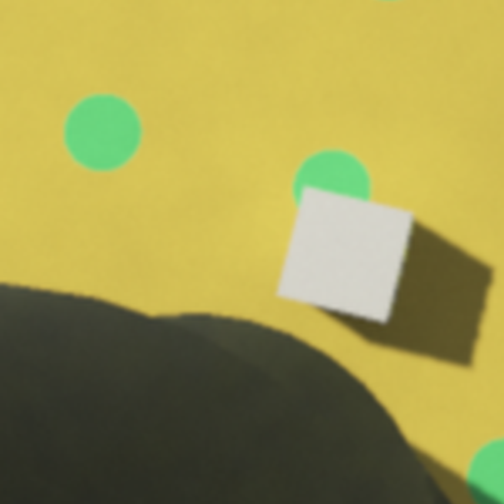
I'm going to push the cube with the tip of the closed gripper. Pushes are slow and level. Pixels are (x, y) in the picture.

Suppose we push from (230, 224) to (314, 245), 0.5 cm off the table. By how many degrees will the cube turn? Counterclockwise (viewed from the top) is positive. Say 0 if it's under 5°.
0
